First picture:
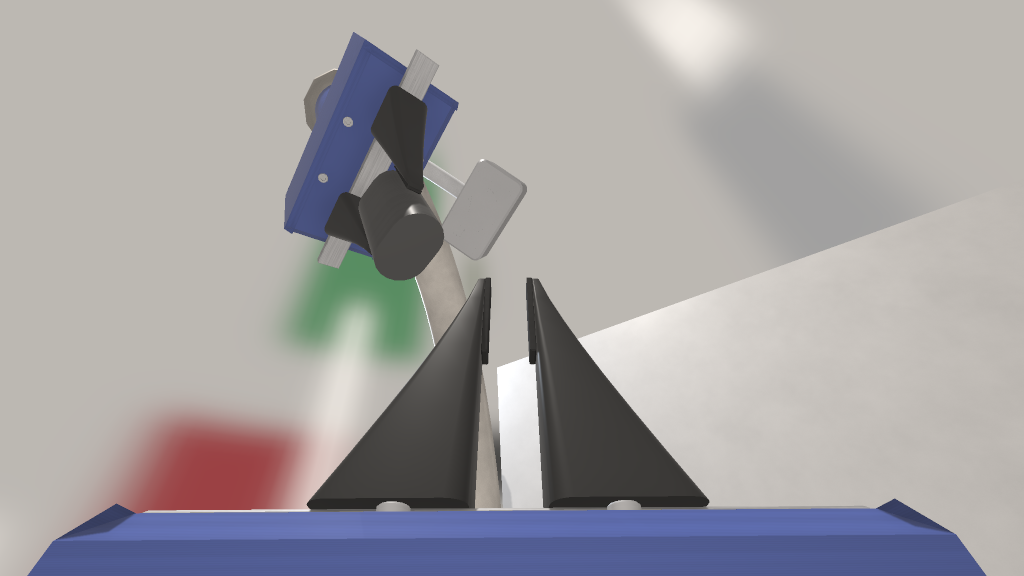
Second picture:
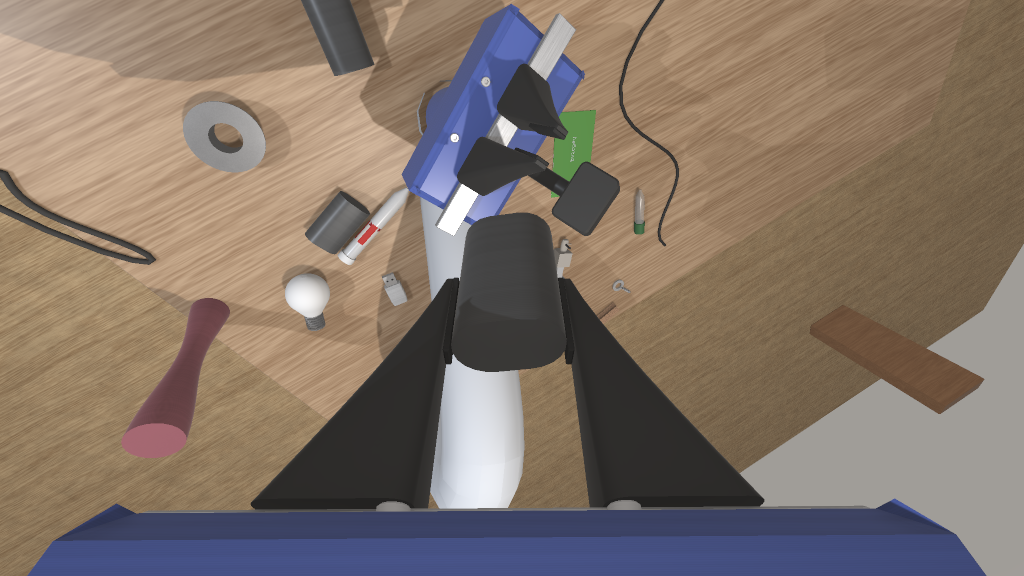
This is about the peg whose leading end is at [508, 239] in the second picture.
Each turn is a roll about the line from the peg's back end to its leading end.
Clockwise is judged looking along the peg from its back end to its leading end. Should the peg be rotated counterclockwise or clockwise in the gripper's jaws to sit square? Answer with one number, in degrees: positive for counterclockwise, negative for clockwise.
-9

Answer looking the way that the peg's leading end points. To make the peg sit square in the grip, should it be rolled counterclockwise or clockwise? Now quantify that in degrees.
clockwise, 9°

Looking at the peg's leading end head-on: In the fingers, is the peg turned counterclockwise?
no
